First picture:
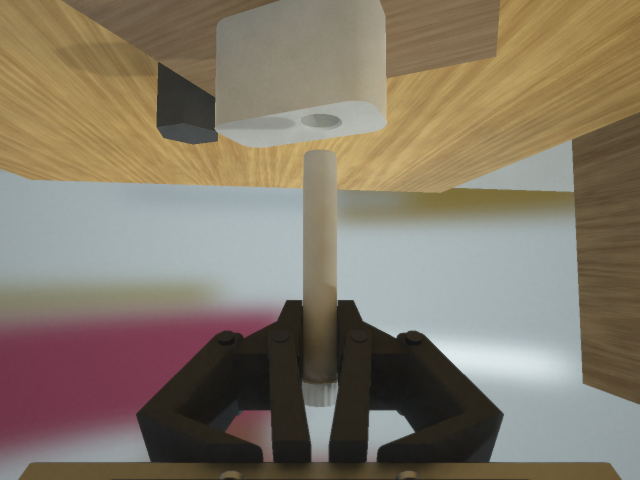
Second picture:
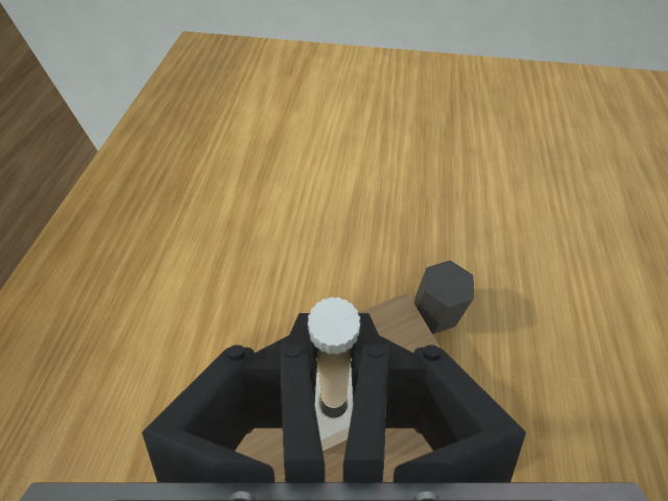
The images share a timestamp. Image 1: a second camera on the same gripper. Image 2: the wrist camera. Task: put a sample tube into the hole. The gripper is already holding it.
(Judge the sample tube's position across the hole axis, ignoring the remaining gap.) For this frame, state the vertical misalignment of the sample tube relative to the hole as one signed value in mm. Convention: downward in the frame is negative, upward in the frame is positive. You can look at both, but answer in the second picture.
+0.7 mm
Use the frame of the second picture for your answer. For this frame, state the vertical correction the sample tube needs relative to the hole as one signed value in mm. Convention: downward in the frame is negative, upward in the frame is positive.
-0.7 mm
